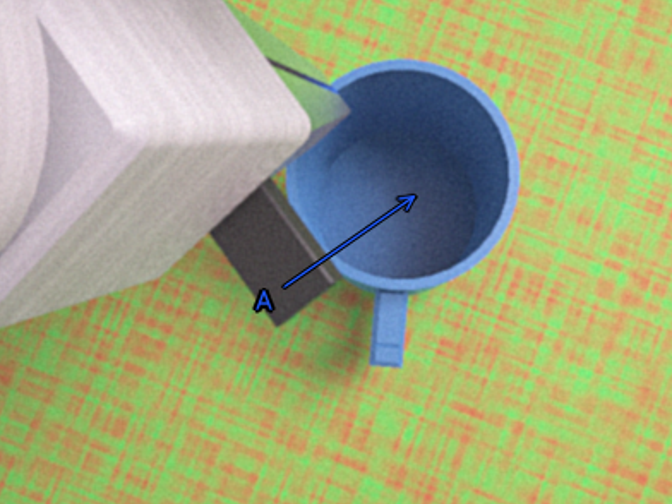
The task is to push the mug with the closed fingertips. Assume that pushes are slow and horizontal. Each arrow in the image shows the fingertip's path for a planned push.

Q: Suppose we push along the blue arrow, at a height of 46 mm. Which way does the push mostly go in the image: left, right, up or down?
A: right

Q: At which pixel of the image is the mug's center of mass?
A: (397, 211)

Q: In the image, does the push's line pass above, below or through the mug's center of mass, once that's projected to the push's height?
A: Through it

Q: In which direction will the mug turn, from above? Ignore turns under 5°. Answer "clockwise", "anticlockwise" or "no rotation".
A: no rotation
